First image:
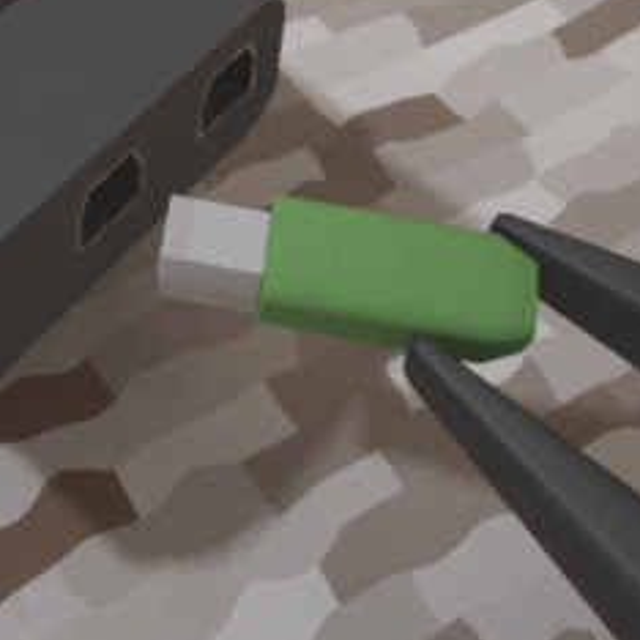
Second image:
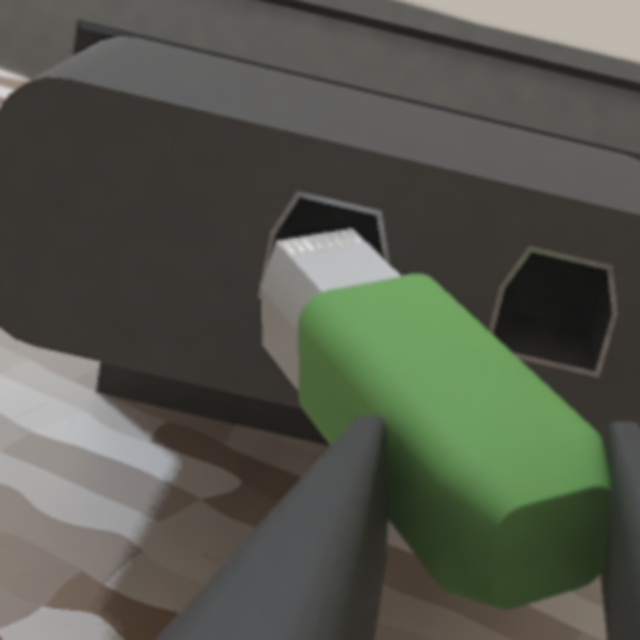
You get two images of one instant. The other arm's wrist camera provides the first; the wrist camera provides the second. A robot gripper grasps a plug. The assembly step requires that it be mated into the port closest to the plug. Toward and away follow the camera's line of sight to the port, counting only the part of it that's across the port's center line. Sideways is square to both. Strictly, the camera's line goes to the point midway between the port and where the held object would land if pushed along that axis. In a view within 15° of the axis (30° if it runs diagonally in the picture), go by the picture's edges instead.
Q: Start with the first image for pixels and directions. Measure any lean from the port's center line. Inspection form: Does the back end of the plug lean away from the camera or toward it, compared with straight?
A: The back end leans 16° away from the camera.
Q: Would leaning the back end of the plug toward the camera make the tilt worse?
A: No
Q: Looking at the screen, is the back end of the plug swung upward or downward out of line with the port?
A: upward
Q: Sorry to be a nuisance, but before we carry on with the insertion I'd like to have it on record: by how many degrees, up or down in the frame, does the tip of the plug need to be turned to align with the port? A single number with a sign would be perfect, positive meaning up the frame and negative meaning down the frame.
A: +27°
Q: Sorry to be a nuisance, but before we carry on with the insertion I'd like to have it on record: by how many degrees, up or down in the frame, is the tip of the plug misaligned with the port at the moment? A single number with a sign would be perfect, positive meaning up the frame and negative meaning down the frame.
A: -27°
